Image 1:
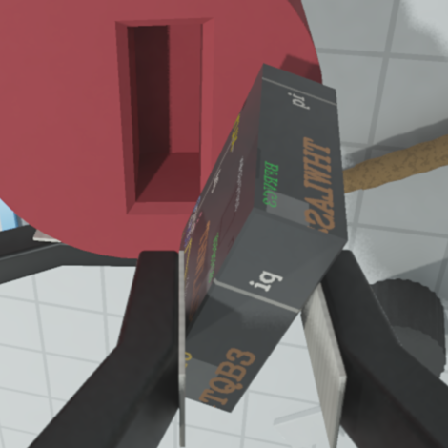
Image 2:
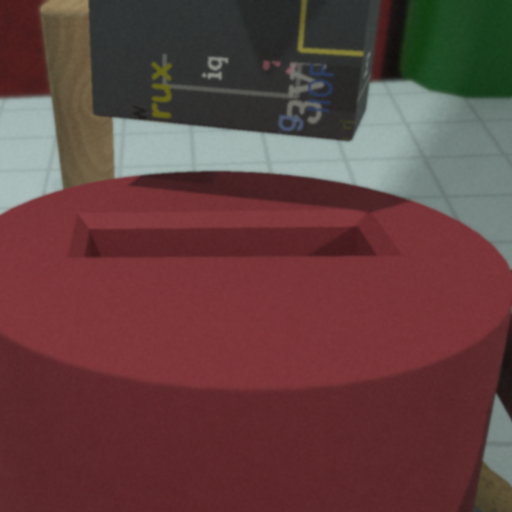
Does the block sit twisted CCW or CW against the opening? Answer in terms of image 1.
It sits twisted 20° CW.

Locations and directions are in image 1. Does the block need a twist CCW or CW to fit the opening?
It needs a 20° twist CCW.

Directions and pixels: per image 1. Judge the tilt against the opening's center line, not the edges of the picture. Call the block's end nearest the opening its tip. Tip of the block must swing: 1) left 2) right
1

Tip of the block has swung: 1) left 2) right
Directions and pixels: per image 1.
2

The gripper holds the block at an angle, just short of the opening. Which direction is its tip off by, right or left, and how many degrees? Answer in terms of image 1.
Right, 6 degrees

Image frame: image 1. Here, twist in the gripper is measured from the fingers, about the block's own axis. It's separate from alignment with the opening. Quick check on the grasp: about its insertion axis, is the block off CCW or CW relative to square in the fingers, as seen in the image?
CW

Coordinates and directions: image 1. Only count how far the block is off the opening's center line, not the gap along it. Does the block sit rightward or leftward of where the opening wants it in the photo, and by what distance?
Rightward, 16.3 mm

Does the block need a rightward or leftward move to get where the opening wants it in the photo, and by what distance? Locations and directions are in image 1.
Leftward, 16.3 mm
